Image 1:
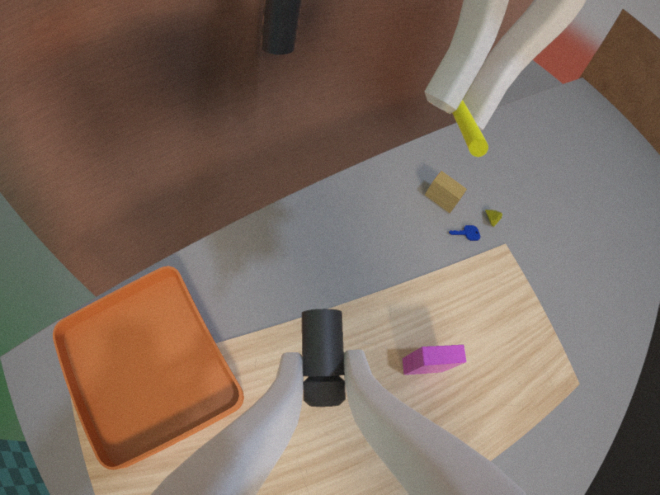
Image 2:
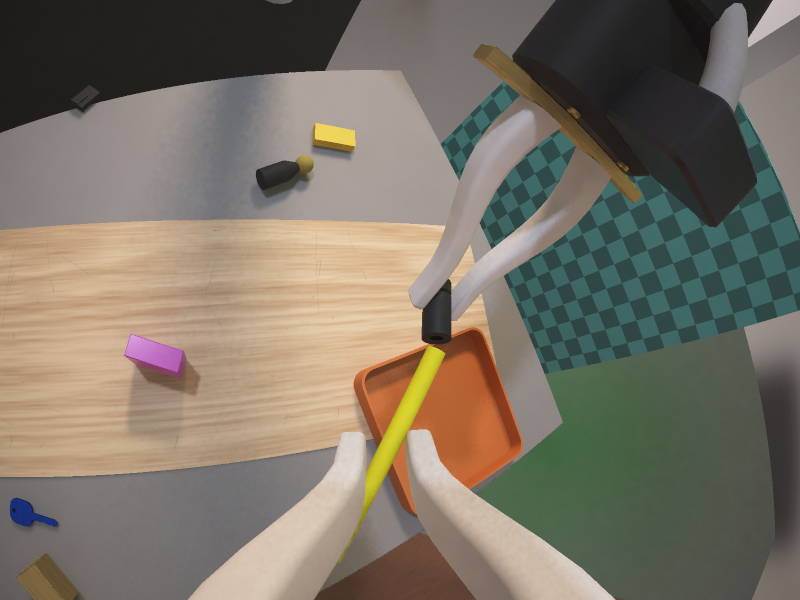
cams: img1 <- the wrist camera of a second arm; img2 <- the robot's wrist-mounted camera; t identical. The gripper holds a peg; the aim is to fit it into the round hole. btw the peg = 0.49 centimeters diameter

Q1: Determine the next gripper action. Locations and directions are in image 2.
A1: Swing the peg's back end 24° to the right and 12° toward the viewer, pivoting on its tip. Move the peg 57.7 mm away from the viewer. Then guide it straight in.

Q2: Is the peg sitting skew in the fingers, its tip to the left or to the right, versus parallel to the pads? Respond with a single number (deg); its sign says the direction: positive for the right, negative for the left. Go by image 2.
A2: 28
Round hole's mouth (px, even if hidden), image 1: (321, 312)
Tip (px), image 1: (478, 148)
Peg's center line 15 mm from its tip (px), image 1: (466, 123)
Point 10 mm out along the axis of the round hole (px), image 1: (320, 281)
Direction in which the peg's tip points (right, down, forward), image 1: [-0.15, 0.69, -0.71]
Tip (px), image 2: (436, 349)
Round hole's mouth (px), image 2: (436, 338)
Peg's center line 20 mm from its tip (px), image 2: (401, 422)
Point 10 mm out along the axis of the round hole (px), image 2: (436, 361)
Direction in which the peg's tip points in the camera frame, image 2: [0.44, -0.87, 0.23]
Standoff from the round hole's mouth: 28.1 mm
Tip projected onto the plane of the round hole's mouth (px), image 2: (437, 257)
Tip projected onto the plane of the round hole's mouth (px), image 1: (508, 260)
